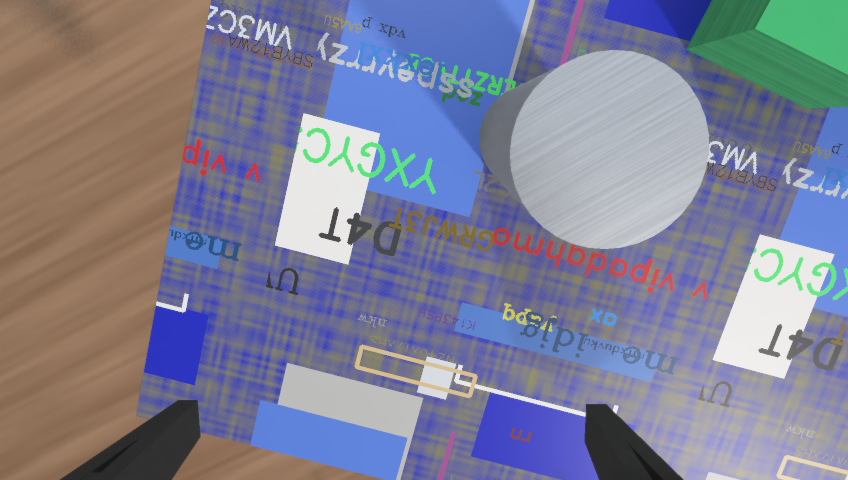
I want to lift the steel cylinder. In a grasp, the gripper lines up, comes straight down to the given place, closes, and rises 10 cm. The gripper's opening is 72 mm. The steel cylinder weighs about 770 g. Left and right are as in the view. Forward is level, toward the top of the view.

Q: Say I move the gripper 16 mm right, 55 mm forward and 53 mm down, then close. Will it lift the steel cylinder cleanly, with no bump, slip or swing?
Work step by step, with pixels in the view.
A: Open fingertips: (329, 120) and (614, 118)
Their height above the table: 54 mm
Way in: a finger hits the steel cylinder at (685, 96).
Answer: No.
